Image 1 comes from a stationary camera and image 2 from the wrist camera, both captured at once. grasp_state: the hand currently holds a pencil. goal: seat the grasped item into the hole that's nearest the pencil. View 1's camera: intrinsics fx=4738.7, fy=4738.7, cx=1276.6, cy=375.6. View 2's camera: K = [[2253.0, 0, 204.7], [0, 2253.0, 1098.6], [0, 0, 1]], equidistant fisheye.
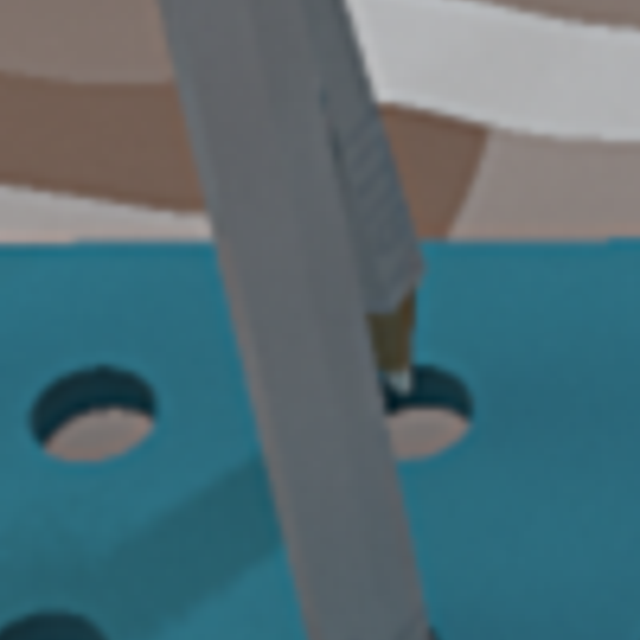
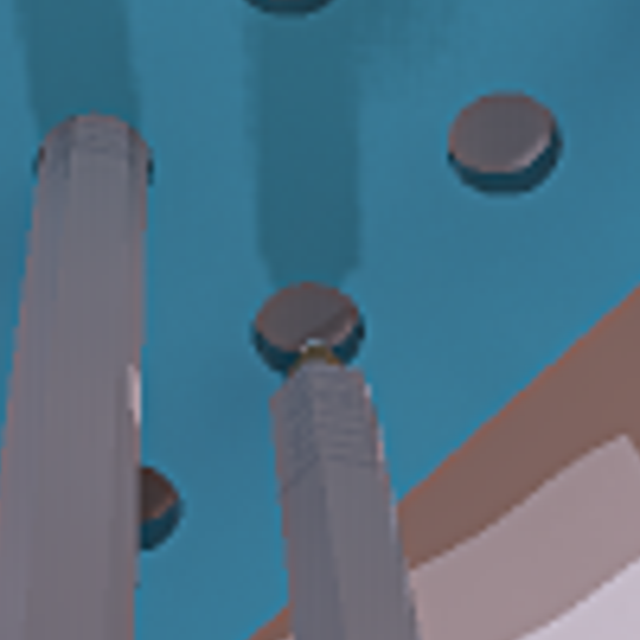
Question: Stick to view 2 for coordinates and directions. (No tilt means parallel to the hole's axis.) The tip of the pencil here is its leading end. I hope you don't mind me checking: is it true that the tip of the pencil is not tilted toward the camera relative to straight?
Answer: Yes
